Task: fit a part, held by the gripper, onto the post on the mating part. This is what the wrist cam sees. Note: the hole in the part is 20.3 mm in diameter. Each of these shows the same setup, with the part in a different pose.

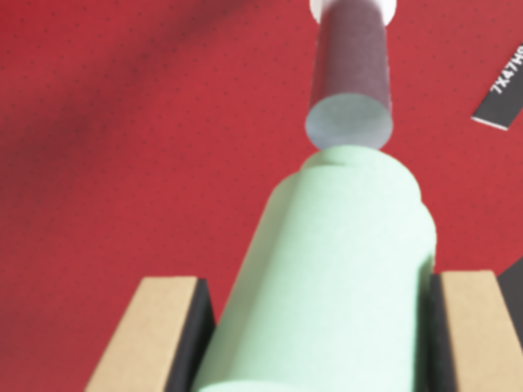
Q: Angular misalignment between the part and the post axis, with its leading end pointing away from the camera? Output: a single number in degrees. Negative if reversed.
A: 0
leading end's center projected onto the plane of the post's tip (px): (358, 144)

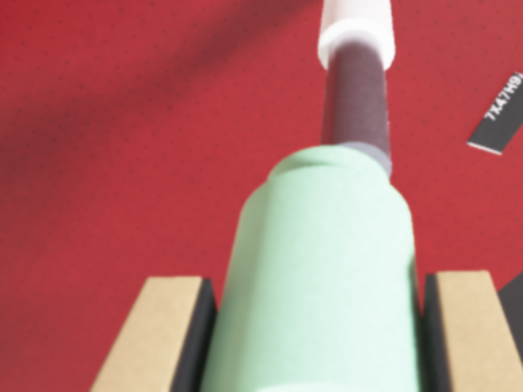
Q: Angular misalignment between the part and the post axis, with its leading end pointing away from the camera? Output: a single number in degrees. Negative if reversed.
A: 0
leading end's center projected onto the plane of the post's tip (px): (333, 119)

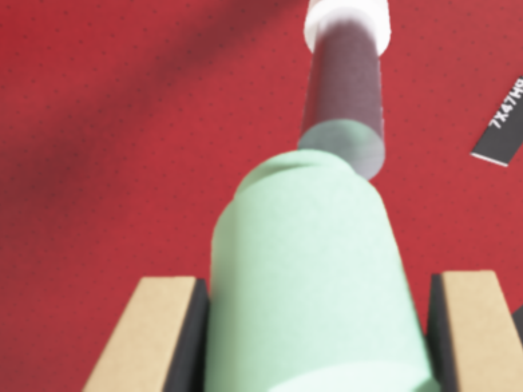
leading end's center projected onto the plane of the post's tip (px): (301, 168)

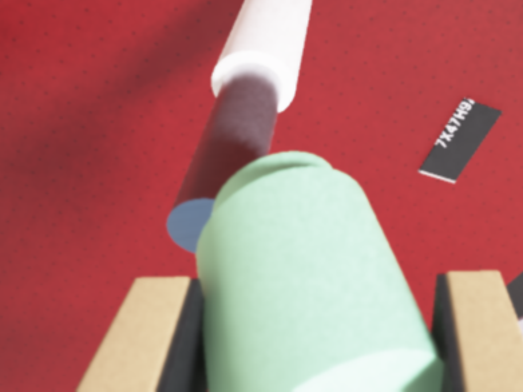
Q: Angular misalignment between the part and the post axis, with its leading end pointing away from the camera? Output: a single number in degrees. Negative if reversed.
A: 7
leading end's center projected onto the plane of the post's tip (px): (282, 171)

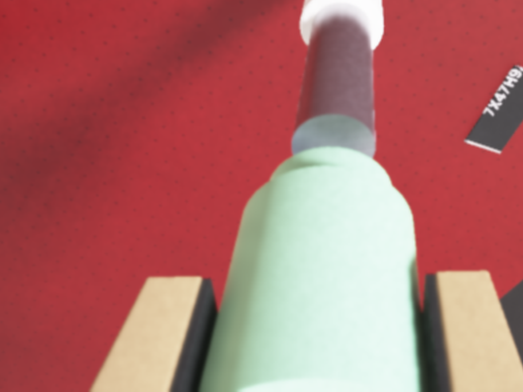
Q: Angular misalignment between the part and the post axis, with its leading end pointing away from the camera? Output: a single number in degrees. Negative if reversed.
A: 0
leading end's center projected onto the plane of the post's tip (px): (333, 147)

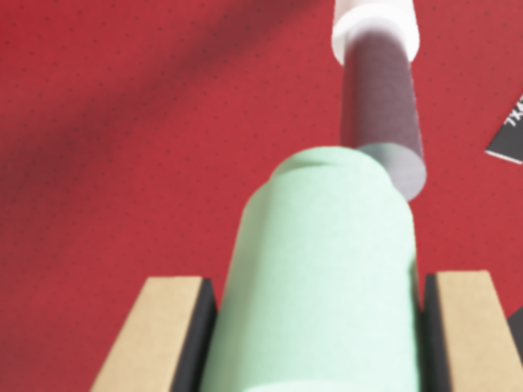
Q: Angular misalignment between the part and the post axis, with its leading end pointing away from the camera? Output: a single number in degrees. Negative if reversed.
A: 0
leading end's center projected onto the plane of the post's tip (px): (331, 176)
